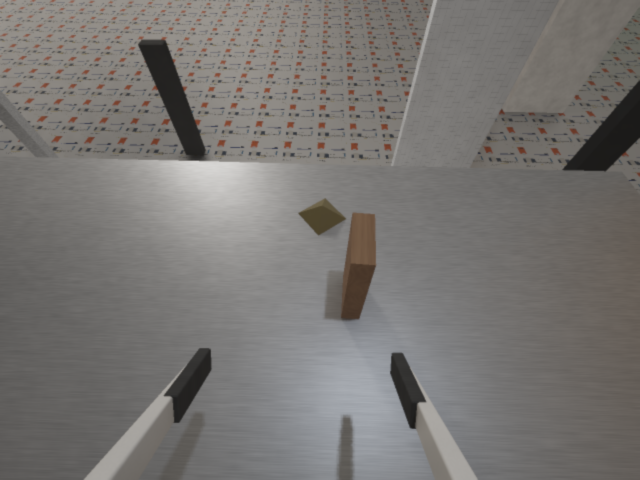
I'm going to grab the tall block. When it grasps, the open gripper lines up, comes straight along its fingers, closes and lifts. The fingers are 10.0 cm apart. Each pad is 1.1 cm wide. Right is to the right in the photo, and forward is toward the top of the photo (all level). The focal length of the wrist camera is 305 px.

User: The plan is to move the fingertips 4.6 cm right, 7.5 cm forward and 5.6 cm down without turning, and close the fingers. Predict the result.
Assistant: It's held firmly, and lifts cleanly.

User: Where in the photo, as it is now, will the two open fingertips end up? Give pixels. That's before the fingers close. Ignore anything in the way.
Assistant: (302, 284) and (420, 286)
